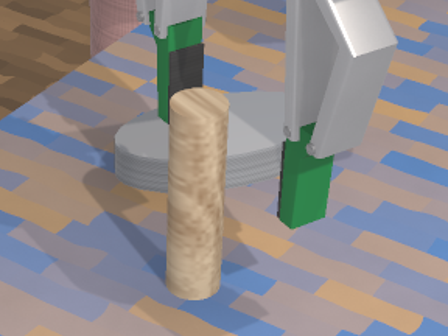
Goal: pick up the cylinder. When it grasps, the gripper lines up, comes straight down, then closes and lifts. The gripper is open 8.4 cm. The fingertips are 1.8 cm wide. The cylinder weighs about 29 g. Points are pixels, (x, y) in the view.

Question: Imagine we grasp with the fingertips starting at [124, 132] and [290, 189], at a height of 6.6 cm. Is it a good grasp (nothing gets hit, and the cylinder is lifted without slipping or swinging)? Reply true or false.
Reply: true
